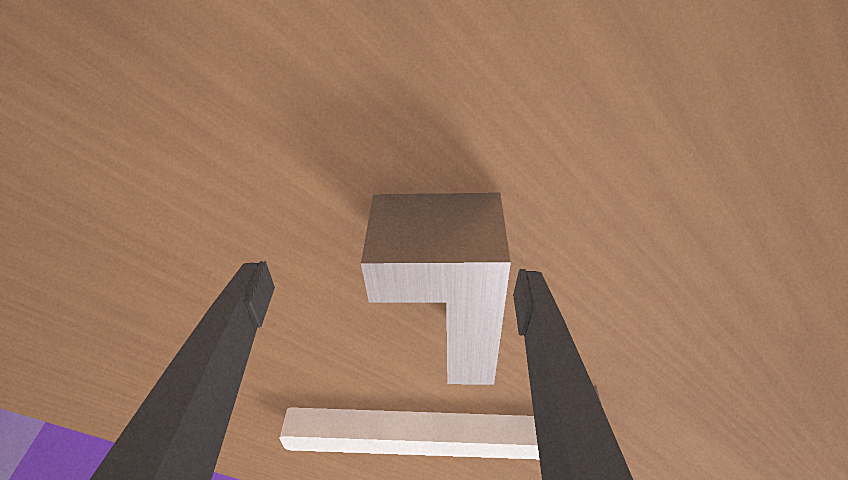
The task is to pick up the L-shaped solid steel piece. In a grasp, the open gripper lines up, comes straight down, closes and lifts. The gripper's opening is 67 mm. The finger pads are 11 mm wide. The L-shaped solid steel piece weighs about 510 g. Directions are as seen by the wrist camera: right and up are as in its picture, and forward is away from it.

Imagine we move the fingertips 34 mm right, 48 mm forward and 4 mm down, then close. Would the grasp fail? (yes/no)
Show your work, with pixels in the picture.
Open fingertips: (402, 275) and (578, 280)
Their height above the table: 13 mm
Way in: clear.
The fingers overlap it by 20 mm from their tips.
Width at the pads: 19 mm
Once gripped, the pads press on it head-on.
Weight: about 510 g
Center of mass: (456, 284), 5 mm horizontally from the middle of where it's gripped
The pads can hold that.
Answer: no

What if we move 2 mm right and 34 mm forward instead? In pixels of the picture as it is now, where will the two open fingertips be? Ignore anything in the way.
(308, 266) and (500, 272)

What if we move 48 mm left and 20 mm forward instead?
(142, 270) and (352, 276)

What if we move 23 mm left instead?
(187, 274) and (431, 281)

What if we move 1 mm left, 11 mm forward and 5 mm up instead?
(281, 255) and (505, 262)

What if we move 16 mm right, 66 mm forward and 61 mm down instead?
(363, 408) and (522, 413)

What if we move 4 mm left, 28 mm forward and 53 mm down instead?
(288, 423) and (487, 430)

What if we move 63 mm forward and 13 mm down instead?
(322, 293) and (483, 298)
